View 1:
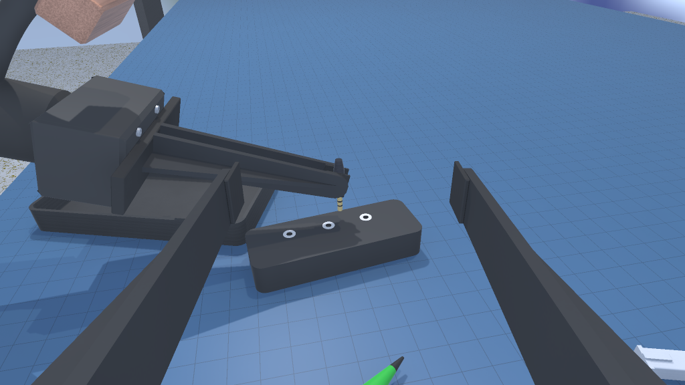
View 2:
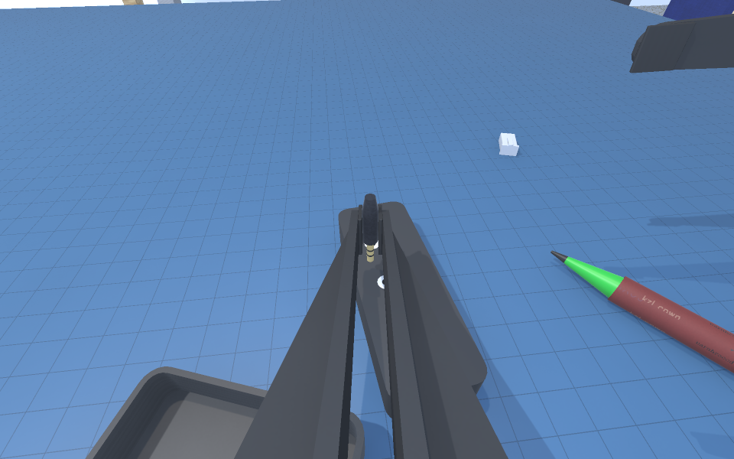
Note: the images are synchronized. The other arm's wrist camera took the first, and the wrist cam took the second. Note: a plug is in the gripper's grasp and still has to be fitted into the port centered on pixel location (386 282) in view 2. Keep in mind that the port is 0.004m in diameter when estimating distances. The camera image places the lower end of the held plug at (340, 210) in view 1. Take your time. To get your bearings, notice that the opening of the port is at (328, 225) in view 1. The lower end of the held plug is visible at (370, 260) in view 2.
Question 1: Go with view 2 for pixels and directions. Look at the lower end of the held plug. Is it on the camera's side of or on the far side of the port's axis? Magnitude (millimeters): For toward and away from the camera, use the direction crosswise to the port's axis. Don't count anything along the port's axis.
far side, 8.4 mm
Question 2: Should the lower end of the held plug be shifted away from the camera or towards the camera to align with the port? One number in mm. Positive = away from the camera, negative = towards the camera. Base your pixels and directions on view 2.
-8.4
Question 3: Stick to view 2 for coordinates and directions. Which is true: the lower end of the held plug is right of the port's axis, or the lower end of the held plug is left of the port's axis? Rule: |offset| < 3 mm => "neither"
left
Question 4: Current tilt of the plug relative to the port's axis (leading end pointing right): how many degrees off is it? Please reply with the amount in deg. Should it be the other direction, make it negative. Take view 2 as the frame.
0
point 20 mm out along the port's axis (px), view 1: (327, 200)
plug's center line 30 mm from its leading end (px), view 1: (339, 172)
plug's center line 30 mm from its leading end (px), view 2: (370, 214)
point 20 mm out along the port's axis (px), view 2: (387, 254)
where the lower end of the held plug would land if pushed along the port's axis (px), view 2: (370, 268)
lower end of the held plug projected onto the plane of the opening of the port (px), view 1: (340, 217)
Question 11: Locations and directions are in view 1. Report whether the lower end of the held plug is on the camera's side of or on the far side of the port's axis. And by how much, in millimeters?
far side, 8.0 mm
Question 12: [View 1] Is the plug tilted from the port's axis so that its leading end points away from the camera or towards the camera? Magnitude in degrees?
0°
